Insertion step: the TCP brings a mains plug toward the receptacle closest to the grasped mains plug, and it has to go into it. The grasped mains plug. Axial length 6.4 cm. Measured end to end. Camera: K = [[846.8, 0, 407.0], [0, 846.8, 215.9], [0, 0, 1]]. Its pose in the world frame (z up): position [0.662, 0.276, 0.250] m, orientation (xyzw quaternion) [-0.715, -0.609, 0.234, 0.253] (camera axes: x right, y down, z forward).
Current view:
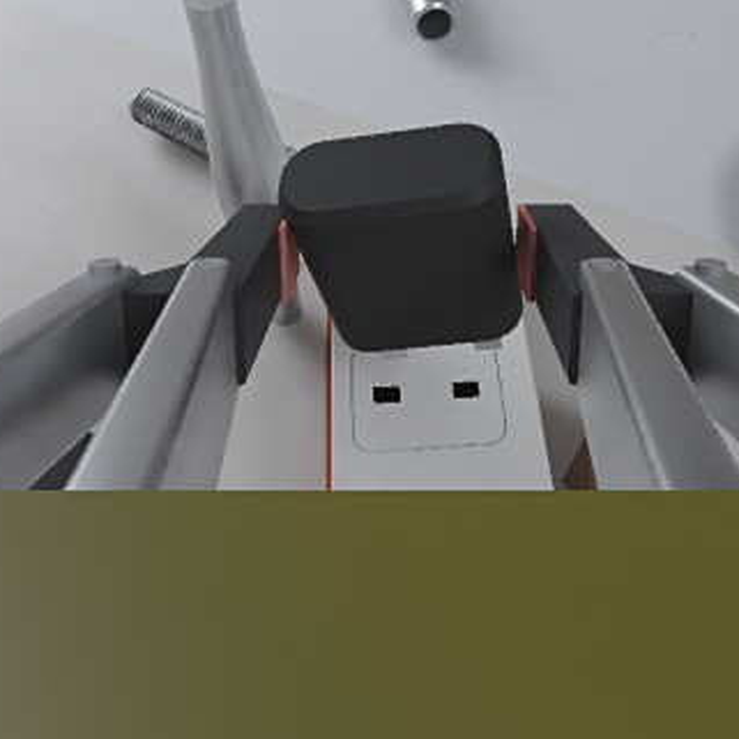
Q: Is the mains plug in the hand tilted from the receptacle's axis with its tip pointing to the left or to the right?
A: right
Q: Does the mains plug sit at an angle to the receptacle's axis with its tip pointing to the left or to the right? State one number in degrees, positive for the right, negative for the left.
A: +9
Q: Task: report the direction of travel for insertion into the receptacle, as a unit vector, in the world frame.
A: [0.00, 0.00, -1.00]
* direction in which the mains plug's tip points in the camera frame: [0.18, 0.62, 0.76]
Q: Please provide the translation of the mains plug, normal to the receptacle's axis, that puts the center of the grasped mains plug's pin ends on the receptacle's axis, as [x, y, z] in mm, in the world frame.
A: [-10.0, -2.4, 0.0]
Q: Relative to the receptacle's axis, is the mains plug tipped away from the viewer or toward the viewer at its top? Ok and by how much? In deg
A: 1° toward
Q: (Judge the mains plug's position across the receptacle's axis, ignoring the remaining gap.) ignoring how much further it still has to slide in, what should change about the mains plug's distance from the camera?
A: make it farther
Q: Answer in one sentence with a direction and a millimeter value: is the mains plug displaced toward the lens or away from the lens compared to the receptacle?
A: It is displaced 9.5 mm toward the lens.
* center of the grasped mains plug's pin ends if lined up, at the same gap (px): (424, 313)
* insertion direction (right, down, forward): [0.03, 0.65, 0.76]
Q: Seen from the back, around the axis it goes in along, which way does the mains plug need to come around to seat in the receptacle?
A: Counterclockwise
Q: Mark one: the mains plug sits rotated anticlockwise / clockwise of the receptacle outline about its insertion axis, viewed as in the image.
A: clockwise
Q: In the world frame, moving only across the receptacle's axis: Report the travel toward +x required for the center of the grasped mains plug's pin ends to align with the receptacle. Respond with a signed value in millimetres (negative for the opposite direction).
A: -10.0
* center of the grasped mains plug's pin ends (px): (441, 347)
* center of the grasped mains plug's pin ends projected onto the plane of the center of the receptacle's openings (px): (441, 423)
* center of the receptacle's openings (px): (426, 392)
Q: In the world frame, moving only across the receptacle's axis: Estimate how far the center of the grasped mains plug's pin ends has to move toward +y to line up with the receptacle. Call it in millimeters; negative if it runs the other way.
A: -2.4
